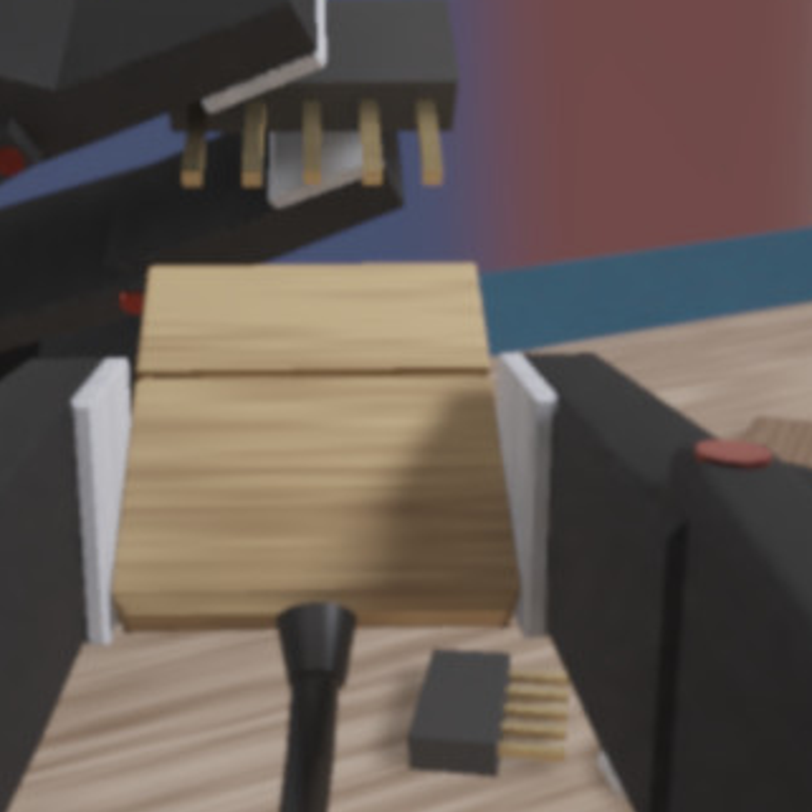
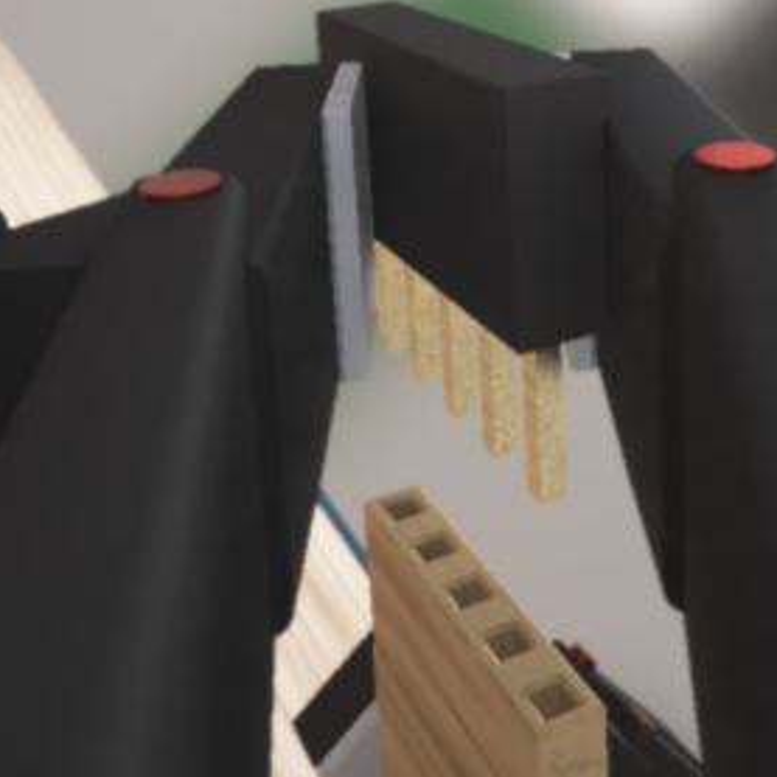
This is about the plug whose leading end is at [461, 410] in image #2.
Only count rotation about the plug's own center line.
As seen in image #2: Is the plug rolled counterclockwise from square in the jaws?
Yes

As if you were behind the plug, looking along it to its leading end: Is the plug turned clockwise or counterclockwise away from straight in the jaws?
Counterclockwise

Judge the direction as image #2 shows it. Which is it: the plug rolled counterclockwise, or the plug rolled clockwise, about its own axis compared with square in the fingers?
Counterclockwise
